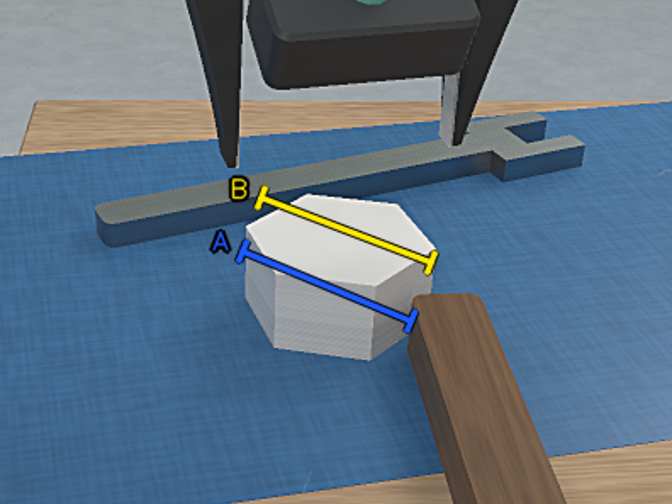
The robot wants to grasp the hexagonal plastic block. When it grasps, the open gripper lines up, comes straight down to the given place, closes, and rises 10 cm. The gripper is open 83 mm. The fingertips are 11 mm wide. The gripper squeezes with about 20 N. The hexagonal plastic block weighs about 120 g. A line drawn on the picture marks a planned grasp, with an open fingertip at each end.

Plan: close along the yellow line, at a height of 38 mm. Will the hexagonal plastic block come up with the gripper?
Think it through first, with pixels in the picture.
Open fingertips: (261, 197) and (431, 262)
Way in: clear.
Between the pads: nothing. They close 3 mm short of it.
Answer: No.
